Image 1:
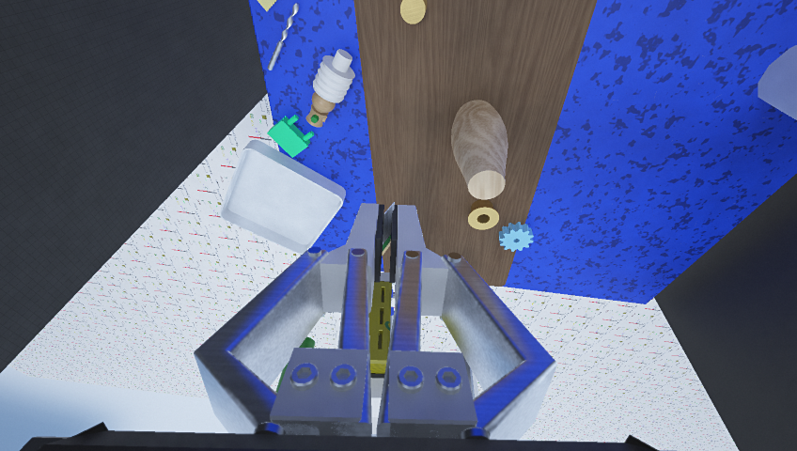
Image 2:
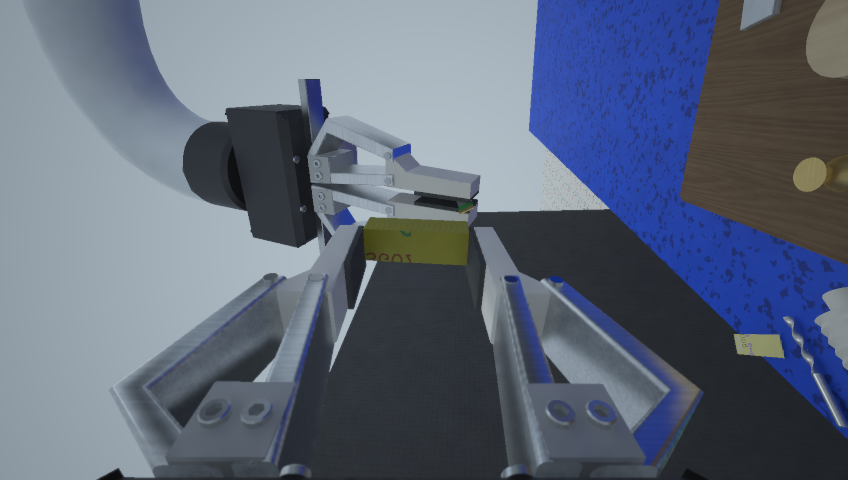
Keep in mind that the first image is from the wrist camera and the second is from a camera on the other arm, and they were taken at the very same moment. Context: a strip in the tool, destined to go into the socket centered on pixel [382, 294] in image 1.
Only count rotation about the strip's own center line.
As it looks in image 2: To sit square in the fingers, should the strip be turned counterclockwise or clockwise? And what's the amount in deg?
28.3° clockwise
